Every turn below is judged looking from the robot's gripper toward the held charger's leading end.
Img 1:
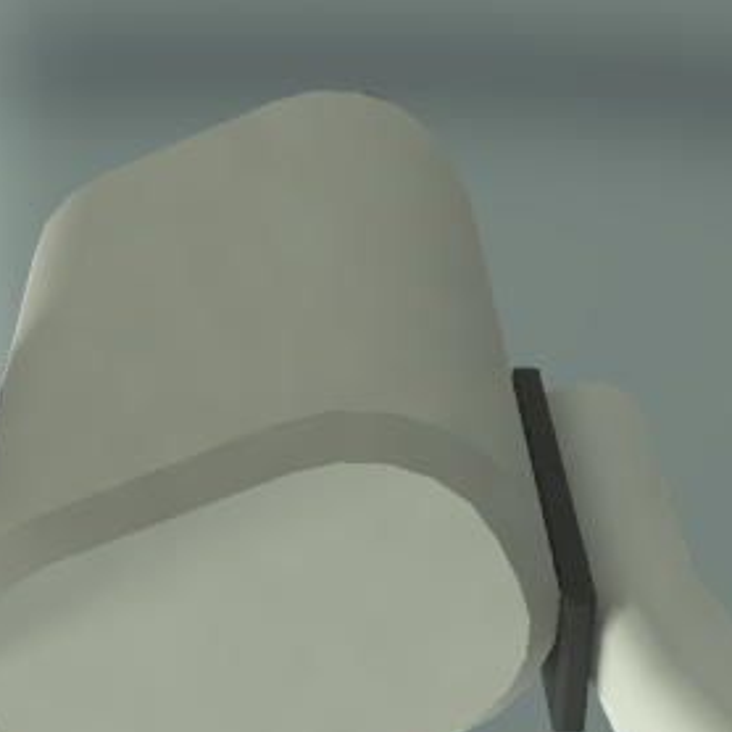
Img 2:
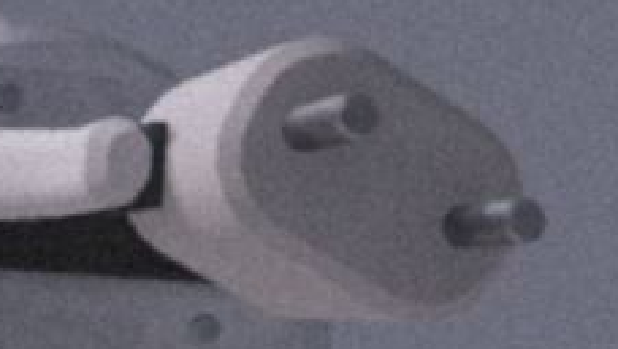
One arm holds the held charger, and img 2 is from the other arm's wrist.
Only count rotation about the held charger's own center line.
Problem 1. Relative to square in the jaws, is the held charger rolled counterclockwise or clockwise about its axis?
counterclockwise

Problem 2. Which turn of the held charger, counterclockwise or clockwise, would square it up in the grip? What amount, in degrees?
clockwise, 25°

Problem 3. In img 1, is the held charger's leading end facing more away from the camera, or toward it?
away
